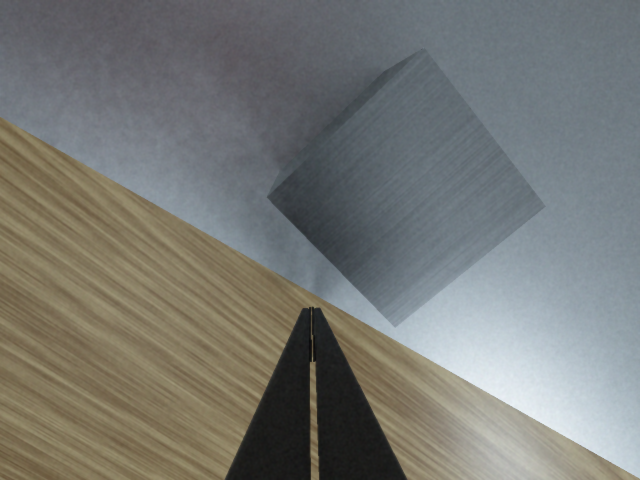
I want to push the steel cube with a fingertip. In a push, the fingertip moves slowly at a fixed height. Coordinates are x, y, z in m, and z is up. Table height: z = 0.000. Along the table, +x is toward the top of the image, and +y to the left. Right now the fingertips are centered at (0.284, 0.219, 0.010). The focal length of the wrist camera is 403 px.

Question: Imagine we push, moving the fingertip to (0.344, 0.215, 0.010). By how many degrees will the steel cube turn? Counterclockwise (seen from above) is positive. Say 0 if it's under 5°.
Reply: -37

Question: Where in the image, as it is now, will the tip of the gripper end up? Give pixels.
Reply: (322, 140)

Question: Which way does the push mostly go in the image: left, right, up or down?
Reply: up

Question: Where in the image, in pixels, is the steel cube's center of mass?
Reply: (388, 185)

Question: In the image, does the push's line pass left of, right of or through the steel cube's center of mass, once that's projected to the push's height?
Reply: Left of it
